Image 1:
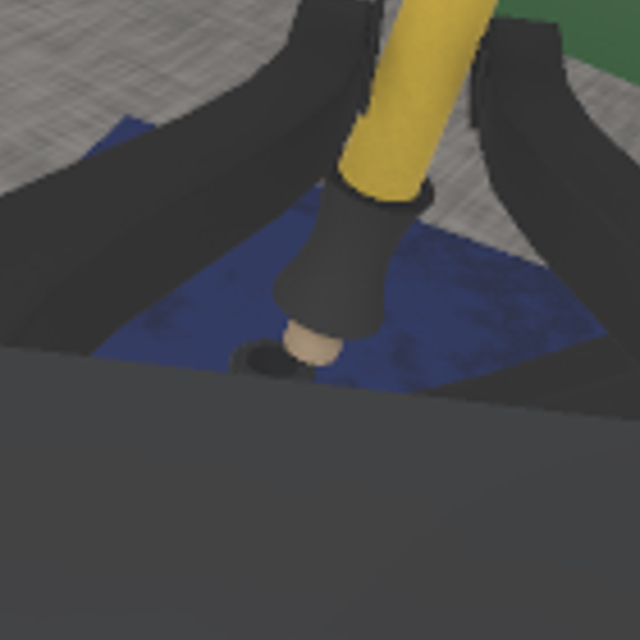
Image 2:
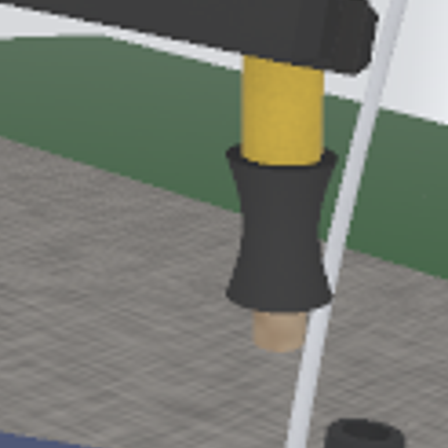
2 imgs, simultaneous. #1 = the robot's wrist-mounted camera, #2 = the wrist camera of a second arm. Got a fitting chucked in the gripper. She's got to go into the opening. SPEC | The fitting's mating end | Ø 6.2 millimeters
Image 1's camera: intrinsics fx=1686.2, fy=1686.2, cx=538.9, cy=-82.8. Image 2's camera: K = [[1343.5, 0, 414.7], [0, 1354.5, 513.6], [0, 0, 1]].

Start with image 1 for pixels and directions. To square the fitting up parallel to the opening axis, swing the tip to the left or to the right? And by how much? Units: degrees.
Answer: right, 9 degrees
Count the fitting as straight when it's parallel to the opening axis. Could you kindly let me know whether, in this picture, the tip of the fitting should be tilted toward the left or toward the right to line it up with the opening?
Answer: The tip should be tilted toward the right.
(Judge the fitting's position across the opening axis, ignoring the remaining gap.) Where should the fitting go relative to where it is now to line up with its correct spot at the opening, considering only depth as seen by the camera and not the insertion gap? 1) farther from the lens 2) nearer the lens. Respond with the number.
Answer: 1
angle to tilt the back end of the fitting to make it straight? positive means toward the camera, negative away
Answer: -4°
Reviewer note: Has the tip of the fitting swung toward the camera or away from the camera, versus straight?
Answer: The tip has swung 4° away from the camera.
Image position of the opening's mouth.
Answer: (273, 361)
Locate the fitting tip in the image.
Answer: (310, 346)
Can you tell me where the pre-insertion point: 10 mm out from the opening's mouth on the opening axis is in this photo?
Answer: (289, 284)
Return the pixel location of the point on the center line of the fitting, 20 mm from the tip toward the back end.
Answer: (372, 192)
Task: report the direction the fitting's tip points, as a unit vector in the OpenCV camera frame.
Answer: [-0.36, 0.88, 0.31]
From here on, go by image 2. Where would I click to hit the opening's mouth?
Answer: (366, 431)
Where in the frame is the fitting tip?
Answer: (278, 342)
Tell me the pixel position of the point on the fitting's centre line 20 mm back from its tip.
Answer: (281, 172)
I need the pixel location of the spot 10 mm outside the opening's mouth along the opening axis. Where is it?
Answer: (378, 351)
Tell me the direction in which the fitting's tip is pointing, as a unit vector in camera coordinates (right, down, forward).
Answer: [-0.07, 0.87, 0.49]
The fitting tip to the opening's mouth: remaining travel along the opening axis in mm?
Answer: 9.6 mm
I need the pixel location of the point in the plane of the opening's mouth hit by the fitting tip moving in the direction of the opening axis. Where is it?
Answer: (269, 419)
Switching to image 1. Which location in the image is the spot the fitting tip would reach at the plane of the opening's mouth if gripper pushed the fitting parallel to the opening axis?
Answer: (294, 423)
